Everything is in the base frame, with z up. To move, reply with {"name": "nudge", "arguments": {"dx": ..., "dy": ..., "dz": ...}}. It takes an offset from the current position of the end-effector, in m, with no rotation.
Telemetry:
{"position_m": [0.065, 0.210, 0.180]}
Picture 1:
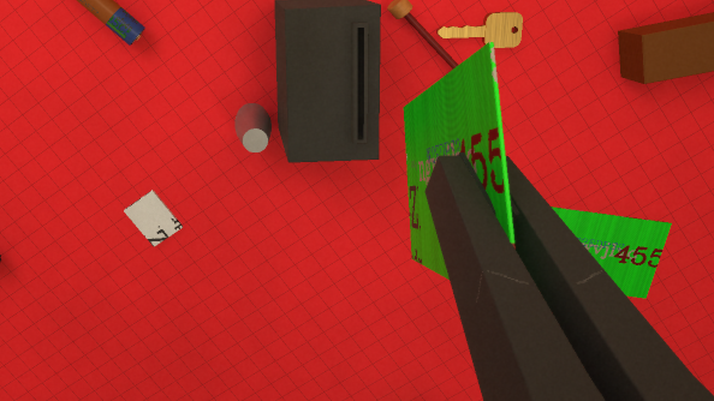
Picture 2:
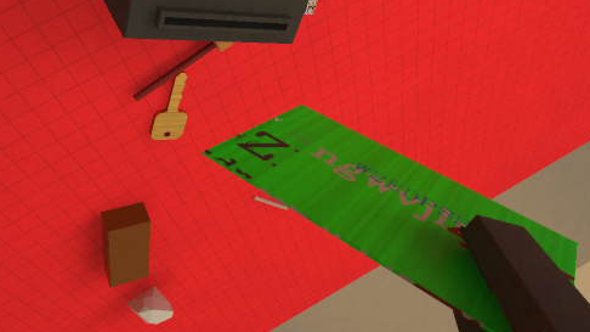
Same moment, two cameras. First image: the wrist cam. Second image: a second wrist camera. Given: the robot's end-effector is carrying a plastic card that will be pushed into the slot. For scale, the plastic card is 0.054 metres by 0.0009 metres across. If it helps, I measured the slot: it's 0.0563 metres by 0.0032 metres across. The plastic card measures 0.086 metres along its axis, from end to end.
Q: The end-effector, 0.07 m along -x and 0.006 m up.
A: {"name": "nudge", "arguments": {"dx": -0.070, "dy": 0.000, "dz": 0.006}}
